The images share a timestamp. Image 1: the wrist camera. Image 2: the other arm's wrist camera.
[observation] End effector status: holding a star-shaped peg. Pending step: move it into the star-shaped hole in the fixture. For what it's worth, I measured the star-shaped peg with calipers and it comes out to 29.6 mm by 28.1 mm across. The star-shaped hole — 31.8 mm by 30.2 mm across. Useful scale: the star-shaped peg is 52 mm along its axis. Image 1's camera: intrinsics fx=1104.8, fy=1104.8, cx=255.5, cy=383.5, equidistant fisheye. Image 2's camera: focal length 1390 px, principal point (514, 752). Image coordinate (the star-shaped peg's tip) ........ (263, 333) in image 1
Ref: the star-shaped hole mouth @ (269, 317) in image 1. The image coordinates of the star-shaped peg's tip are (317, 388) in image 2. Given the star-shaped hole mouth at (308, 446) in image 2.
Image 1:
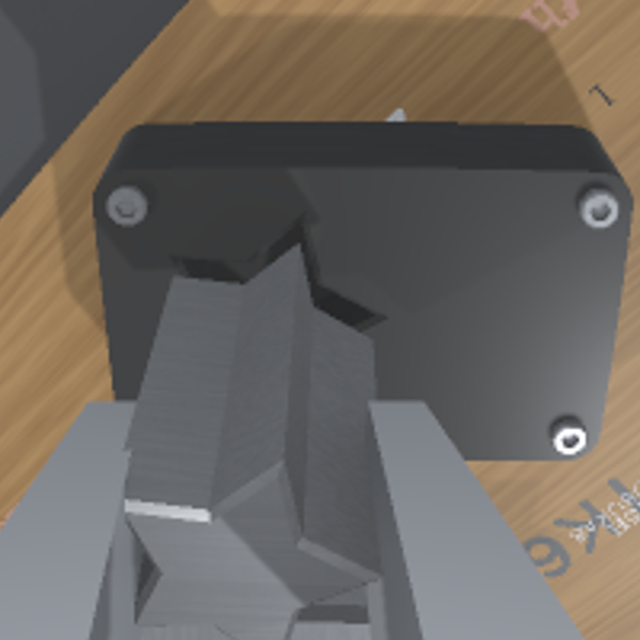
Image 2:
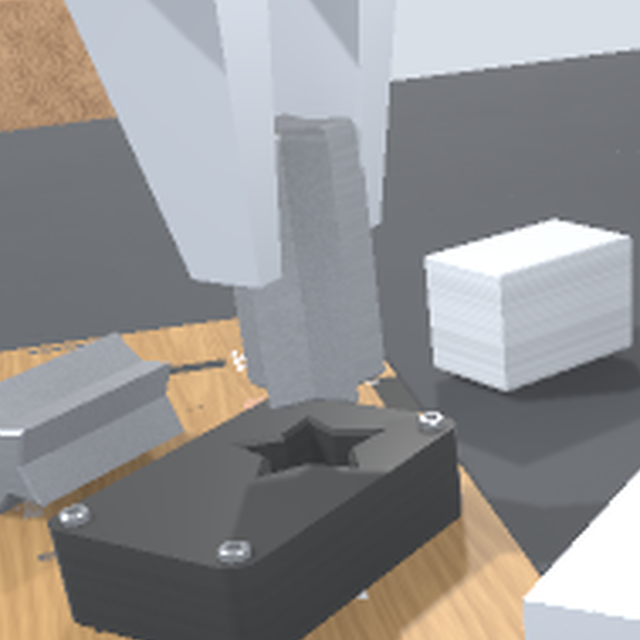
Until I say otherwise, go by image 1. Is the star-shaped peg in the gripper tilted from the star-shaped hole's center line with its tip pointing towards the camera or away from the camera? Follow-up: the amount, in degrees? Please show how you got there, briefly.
If it were straight, the star-shaped peg would be seen about 30° from end-on
It's seen about 30° from end-on
Its back end leans 30 - 30 = 0°
Final answer: 0°

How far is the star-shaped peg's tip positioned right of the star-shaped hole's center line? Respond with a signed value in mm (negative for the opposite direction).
-0.5

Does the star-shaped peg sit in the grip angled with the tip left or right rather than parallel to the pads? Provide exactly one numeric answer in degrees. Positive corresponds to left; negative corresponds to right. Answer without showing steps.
-4

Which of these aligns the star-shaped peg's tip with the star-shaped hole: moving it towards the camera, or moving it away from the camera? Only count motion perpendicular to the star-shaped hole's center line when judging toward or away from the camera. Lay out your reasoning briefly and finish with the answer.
Image 1: tip at (263, 333), star-shaped hole at (269, 317)
Image 2: tip at (317, 388), star-shaped hole at (308, 446)
Let g be the gap along the axis, d the offset away from image 1's camera, and s the offset to the right in image 1
s ≈ -0.5 mm
In image 1 it looks 2.4 mm out along the axis: 0.48 g + 0.88 d = 2.4
In image 2 it looks 11.6 mm out along the axis: 0.93 g + 0.26 d - 0.25 s = 11.6
Solving: g = 13.7 mm, d = -4.7 mm
Final answer: away

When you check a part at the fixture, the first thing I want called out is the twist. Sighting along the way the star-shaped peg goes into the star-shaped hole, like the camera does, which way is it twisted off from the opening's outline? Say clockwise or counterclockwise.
clockwise

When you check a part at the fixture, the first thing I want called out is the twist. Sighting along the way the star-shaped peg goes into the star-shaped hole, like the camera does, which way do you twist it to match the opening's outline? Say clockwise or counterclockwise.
counterclockwise
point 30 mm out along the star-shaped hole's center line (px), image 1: (256, 425)
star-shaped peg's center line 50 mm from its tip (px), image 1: (236, 567)
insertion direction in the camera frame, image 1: [0.06, -0.53, 0.85]
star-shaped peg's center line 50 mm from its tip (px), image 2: (282, 135)
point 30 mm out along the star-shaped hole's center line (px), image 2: (288, 308)
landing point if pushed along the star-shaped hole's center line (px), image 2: (325, 449)
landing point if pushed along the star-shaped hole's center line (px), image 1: (269, 289)

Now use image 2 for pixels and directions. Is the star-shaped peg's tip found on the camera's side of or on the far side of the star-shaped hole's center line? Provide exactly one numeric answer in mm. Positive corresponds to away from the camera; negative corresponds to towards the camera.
-3.1

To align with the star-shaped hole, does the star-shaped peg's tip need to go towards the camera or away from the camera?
away
